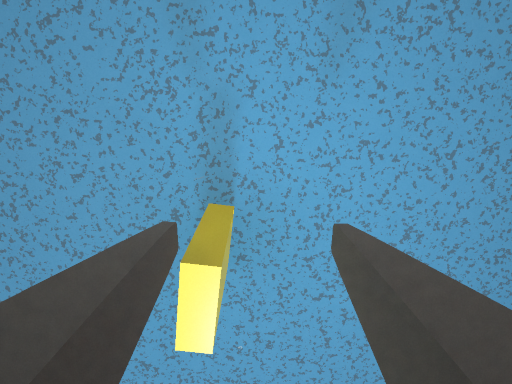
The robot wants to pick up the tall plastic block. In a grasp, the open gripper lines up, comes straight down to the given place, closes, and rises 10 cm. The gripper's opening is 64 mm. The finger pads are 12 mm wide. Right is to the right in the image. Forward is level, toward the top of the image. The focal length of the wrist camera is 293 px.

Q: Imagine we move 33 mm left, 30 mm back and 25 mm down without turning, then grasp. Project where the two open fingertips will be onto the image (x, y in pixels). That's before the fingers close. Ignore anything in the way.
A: (130, 267) and (252, 269)

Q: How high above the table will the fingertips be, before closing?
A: 46 mm

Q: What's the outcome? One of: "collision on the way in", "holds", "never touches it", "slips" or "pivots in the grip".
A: holds

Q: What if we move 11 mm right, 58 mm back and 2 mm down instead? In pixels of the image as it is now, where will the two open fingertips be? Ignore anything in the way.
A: (210, 344) and (344, 345)

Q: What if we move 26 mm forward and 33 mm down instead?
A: (190, 159) and (319, 161)

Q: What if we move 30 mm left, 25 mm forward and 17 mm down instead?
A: (116, 167) and (259, 169)

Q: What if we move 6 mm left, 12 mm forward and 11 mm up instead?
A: (151, 217) and (325, 219)

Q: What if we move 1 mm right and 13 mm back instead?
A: (181, 262) and (331, 264)

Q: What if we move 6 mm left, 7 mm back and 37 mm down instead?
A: (185, 217) and (303, 218)

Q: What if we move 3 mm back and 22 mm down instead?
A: (189, 221) and (320, 223)
